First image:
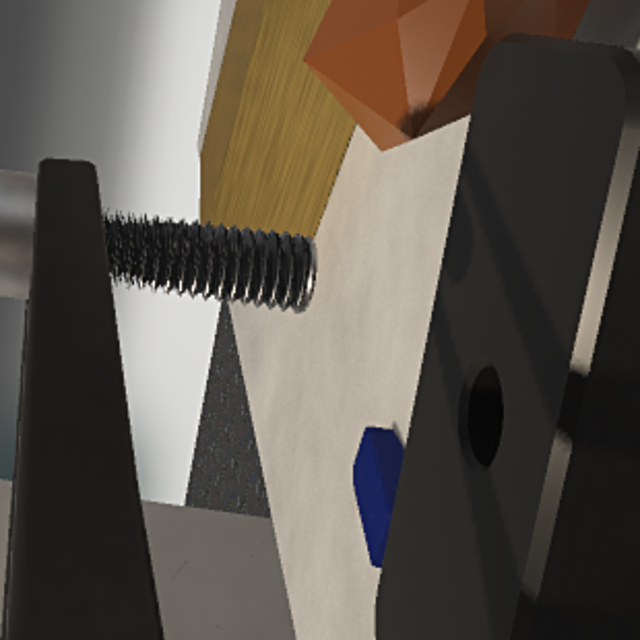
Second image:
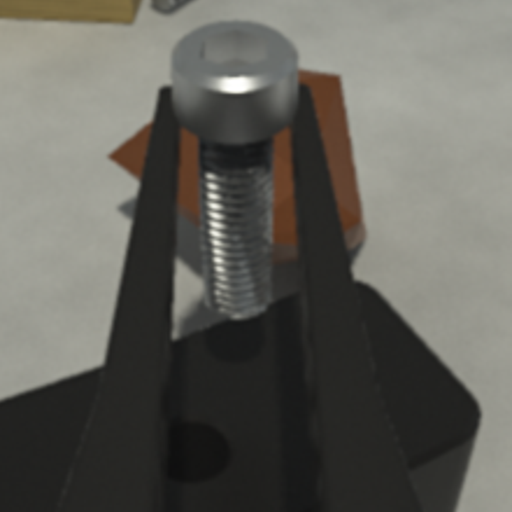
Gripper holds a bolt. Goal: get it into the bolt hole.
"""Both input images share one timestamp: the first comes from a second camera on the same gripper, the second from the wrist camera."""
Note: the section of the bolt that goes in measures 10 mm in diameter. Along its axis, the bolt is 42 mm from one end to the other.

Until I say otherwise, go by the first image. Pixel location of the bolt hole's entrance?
(479, 414)
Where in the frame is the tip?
(307, 274)
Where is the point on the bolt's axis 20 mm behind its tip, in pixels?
(146, 252)
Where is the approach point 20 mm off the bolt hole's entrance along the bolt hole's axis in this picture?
(309, 390)
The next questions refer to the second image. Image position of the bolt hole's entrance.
(191, 447)
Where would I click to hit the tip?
(237, 296)
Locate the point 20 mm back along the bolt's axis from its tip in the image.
(236, 190)
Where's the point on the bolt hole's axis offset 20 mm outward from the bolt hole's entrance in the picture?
(185, 363)
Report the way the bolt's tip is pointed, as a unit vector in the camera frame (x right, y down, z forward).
[0.01, 0.86, 0.50]
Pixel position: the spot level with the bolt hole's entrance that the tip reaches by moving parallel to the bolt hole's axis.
(238, 387)
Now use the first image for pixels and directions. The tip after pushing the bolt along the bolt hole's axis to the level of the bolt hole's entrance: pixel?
(476, 298)
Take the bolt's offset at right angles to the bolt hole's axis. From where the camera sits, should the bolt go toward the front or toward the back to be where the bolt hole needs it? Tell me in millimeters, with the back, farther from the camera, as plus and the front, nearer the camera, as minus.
-3.4 mm
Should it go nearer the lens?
Yes
